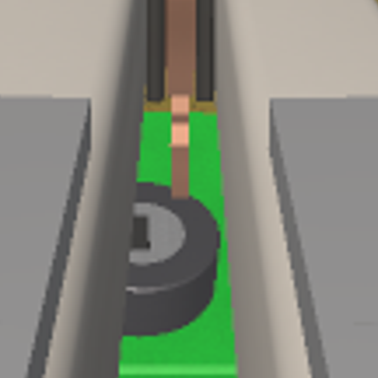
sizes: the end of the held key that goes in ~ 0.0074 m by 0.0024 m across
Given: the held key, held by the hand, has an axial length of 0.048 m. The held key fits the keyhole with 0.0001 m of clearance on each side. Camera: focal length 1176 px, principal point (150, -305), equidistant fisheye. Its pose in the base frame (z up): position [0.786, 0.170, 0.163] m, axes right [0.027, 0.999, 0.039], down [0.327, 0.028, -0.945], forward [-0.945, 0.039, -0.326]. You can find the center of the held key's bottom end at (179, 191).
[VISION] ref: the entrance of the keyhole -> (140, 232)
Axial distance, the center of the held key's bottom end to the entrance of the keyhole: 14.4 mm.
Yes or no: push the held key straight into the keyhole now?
No. Tilt the held key's rear end 2.6 deg to the right and 4.7 deg further from the camera, pivoting on its tip. Roll it 2.2 deg anticlockwise, as seen from its rear end. Shift the held key 5.3 mm to the left and 5.6 mm further from the camera. Then guide it straight in.
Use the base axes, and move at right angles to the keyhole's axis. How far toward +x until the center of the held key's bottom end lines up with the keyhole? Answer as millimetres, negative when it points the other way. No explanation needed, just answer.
-6.0
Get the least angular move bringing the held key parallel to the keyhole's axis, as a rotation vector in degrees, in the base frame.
[-3, -4, 0]
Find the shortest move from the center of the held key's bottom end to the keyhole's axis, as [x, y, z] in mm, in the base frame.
[-6.0, -4.8, 0.0]
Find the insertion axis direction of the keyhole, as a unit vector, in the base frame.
[0.00, 0.00, -1.00]
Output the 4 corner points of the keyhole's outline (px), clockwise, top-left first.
(131, 215), (149, 215), (149, 250), (131, 250)
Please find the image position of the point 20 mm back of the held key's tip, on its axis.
(180, 90)
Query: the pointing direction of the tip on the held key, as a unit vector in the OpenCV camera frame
[0.01, 0.92, 0.40]
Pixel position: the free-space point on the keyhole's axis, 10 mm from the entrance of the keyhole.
(142, 185)
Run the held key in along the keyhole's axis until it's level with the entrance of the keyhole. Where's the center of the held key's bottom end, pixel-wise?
(174, 260)
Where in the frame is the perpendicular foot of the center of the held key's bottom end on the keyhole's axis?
(144, 163)
